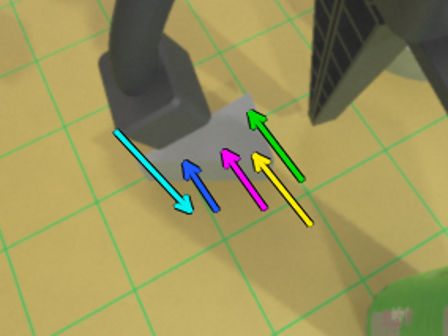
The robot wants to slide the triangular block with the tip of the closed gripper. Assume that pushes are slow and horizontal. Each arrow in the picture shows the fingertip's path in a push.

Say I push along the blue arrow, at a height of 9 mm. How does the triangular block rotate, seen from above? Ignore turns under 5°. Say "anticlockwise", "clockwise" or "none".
clockwise
